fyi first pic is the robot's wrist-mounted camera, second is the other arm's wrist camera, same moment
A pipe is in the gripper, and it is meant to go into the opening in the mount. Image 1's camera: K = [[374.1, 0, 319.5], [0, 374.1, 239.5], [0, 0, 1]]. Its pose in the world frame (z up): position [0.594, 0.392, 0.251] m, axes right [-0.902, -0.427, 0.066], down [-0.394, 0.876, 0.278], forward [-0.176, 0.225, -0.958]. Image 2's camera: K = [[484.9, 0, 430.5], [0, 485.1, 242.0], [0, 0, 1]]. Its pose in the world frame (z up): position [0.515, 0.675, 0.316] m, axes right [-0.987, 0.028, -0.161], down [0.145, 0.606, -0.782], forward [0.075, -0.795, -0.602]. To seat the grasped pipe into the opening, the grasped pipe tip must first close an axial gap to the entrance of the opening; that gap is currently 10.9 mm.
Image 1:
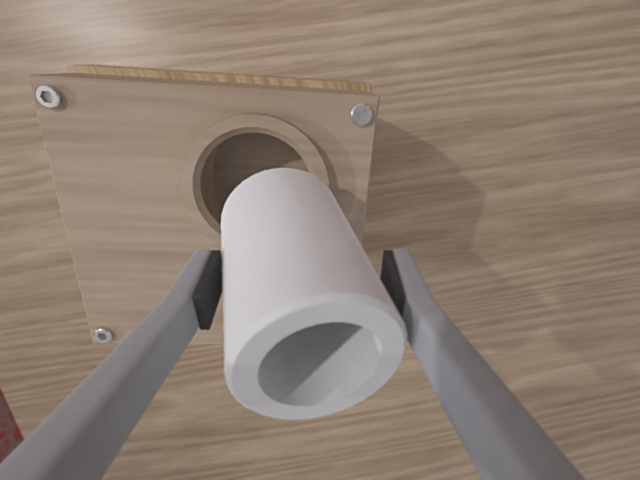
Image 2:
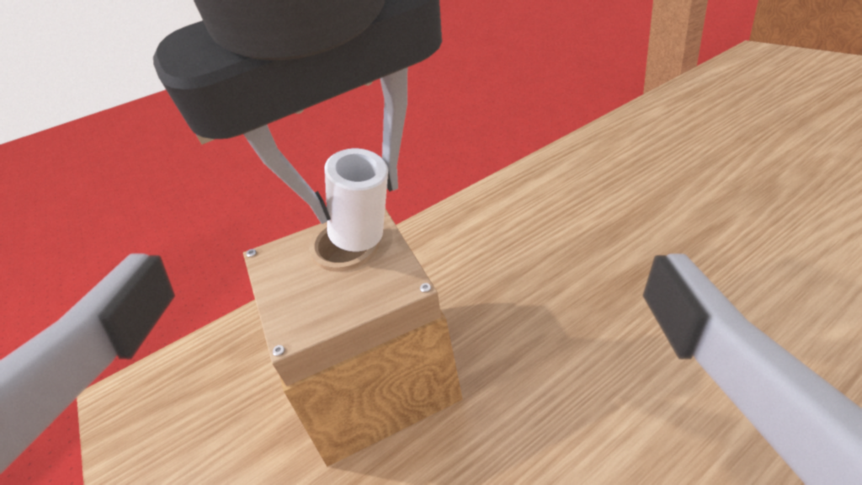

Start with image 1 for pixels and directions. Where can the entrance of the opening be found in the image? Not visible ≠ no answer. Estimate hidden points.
(256, 191)
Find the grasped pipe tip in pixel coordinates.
(281, 222)
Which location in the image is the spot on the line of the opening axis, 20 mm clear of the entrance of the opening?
(249, 213)
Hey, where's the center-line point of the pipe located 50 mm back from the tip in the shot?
(317, 352)
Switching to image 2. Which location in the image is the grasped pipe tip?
(355, 230)
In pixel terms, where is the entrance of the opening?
(343, 240)
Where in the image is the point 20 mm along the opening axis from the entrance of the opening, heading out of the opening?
(336, 219)
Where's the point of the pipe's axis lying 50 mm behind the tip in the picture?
(356, 172)
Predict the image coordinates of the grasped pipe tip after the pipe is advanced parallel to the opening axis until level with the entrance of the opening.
(358, 241)
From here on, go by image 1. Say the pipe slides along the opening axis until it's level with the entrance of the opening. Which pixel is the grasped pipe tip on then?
(282, 210)
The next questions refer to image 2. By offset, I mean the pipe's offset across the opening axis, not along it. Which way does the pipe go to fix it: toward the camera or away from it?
Away from the camera, 5.1 mm.
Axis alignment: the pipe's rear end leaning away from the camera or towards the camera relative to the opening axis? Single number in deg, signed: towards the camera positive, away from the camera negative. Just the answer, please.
7
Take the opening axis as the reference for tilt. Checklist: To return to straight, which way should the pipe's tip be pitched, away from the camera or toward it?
The tip should be pitched 7° toward the camera.
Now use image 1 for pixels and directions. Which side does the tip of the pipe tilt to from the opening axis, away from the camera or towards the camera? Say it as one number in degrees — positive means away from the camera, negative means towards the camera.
-7
